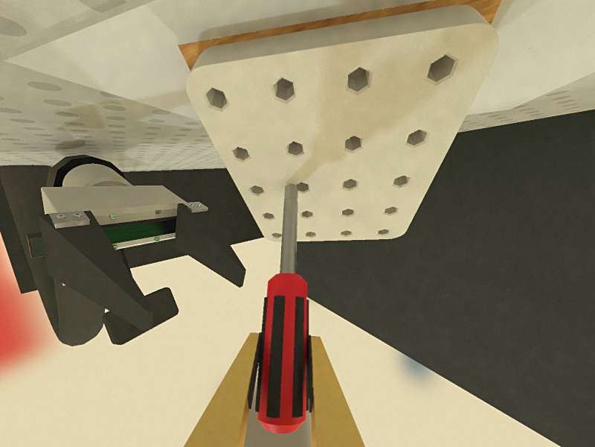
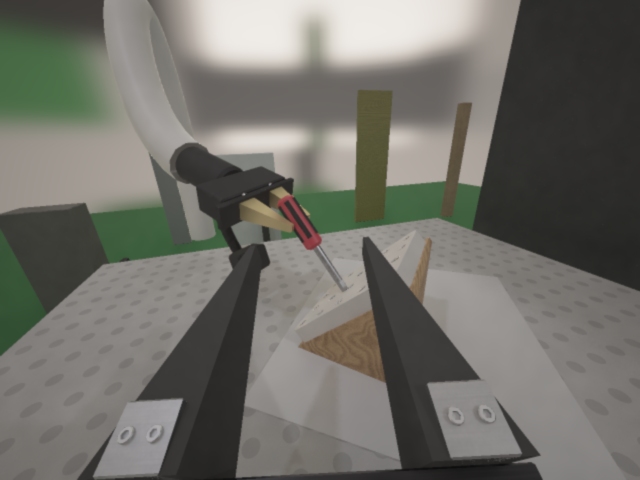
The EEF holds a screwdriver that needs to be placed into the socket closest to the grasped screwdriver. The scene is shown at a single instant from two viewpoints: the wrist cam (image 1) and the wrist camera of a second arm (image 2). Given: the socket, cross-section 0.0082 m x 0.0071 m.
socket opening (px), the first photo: (302,188)
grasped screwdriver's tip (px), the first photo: (291,186)
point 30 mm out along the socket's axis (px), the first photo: (300,235)
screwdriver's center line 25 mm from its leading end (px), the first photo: (289,228)
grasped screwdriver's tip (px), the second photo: (345,289)
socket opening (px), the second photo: (350,286)
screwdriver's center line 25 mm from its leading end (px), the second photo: (330,267)
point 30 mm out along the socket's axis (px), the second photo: (330,261)
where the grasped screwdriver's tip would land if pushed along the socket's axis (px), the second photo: (345,290)
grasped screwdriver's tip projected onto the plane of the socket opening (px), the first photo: (291,185)

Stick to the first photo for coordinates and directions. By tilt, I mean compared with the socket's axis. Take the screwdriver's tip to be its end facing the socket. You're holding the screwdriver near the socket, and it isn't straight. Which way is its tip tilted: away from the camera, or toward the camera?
toward

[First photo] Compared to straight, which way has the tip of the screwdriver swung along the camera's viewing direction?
Toward the camera

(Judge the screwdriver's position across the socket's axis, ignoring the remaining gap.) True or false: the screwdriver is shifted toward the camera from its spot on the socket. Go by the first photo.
True

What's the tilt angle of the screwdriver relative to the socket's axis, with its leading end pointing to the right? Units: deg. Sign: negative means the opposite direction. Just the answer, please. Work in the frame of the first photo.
-1

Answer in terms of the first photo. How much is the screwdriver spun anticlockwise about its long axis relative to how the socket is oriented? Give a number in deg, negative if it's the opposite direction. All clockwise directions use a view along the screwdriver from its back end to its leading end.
+2

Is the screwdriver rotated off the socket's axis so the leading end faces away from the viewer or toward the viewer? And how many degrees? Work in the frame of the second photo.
away, 4 degrees
